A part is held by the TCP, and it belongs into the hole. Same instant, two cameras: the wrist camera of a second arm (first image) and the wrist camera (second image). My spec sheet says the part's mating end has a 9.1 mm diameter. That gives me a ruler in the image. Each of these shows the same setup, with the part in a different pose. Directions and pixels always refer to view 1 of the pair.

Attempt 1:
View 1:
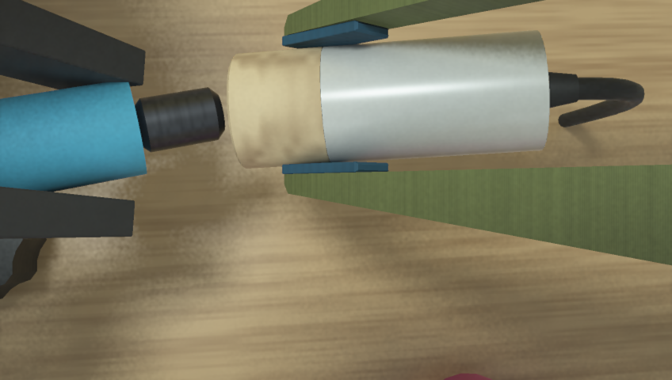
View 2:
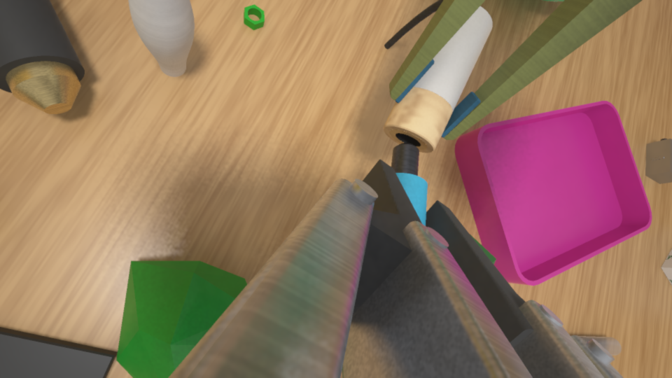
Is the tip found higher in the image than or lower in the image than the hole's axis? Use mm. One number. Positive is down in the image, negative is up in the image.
-0.1
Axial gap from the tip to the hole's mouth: 3.2 mm

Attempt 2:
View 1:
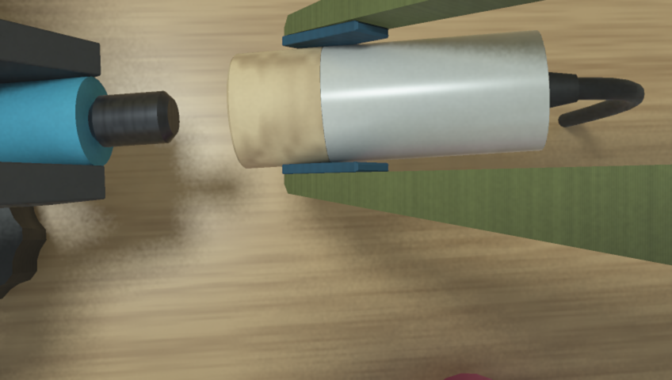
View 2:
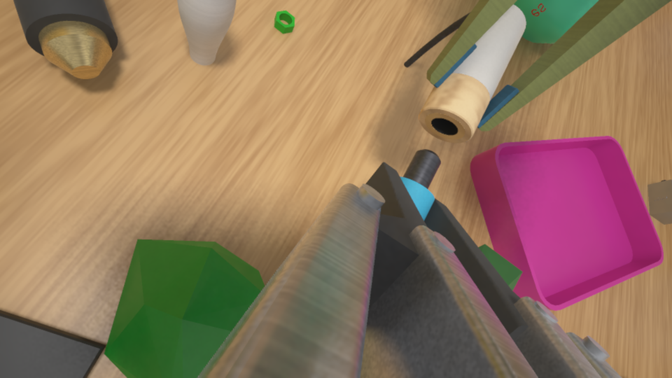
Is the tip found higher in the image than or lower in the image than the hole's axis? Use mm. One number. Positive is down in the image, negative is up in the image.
0.0
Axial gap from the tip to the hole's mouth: 11.9 mm
